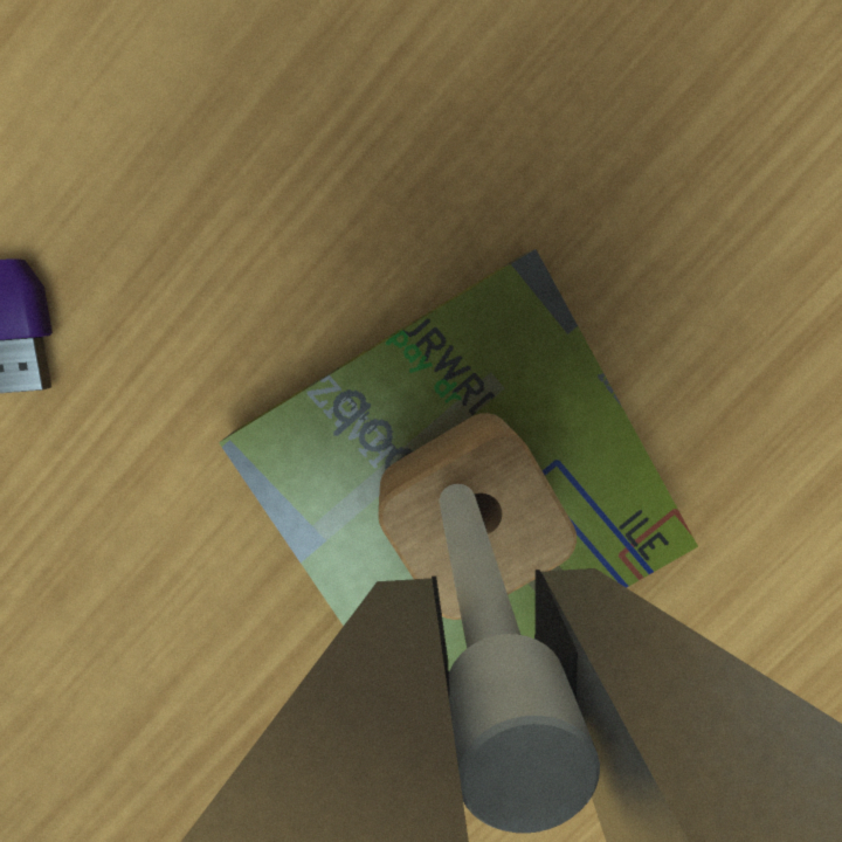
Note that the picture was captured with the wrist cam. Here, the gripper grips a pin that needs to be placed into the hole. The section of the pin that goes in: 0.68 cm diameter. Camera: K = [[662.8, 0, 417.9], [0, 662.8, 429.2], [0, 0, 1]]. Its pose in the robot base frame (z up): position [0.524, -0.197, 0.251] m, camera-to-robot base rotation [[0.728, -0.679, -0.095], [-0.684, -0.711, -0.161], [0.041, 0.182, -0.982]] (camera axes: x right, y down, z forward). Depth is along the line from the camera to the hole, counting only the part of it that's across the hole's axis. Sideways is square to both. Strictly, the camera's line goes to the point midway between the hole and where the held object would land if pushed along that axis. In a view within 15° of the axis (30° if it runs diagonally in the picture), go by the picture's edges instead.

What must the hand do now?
Swing the pin's rear end 5.2 degrees toward the camera, pivoting on its leading end. Shift the pin 0.0031 m right and 0.0056 m away from the camera. Then slide it straight in.
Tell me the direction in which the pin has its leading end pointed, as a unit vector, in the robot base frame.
[0.06, 0.07, -1.00]
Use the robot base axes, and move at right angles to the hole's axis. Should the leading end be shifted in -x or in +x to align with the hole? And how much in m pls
+x, 0.0008 m
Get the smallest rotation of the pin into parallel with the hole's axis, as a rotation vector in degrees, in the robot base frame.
[-4, 4, 0]
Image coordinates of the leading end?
[457, 500]
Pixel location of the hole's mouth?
[480, 514]
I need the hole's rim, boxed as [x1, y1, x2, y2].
[457, 493, 502, 535]
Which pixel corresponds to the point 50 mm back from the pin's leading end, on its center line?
[500, 665]
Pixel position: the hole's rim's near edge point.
[472, 494]
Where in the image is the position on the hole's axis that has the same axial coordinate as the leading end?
[482, 521]
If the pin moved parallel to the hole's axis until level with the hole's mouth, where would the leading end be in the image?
[455, 494]
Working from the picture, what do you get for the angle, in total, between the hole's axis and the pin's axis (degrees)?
5.5 degrees
